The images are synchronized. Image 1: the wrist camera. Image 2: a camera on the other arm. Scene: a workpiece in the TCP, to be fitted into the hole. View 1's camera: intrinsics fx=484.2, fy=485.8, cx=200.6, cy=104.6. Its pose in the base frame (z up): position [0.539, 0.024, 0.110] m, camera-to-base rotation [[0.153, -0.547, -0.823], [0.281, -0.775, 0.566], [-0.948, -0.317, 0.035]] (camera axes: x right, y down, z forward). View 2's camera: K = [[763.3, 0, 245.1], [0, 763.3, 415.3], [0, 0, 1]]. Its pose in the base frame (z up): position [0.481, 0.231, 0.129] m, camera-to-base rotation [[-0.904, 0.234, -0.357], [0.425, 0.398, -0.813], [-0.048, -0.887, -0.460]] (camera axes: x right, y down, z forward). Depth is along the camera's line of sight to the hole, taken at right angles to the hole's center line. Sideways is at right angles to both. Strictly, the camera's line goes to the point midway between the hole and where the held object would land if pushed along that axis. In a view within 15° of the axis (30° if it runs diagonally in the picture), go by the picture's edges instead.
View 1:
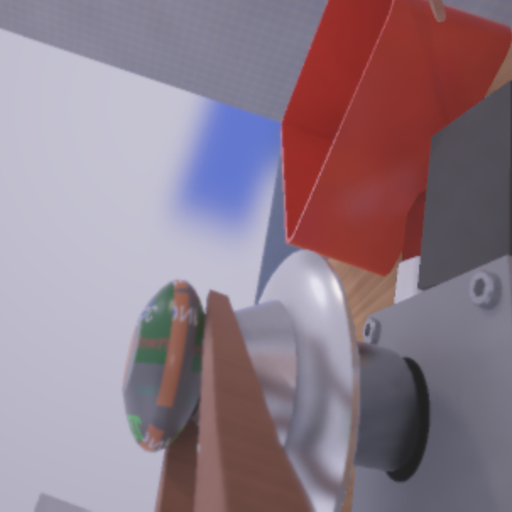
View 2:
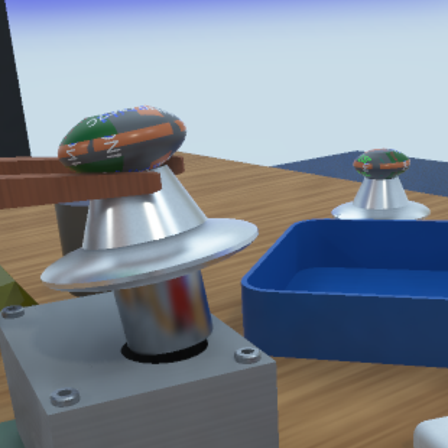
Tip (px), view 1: (388, 406)
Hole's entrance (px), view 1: (400, 415)
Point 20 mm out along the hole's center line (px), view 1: (313, 385)
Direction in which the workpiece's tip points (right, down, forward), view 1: [0.95, 0.27, 0.12]
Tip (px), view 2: (171, 339)
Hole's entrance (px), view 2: (164, 346)
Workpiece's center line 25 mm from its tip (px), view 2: (149, 249)
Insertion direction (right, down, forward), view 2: [0.05, 0.89, 0.46]
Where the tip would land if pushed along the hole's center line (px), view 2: (172, 346)
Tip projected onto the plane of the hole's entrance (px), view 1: (396, 409)
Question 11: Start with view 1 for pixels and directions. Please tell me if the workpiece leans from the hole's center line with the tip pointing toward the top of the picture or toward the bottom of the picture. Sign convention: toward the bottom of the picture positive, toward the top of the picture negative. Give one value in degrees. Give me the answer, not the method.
-6
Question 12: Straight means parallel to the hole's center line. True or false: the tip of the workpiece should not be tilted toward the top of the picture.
True
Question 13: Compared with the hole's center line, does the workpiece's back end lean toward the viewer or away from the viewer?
Toward
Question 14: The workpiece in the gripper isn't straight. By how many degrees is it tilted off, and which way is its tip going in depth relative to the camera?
7°, tip away from the camera
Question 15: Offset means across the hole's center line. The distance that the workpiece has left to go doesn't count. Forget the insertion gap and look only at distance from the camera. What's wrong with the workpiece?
Too far from the camera.
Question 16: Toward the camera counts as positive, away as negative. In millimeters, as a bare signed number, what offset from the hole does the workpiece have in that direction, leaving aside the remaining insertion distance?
-2.0
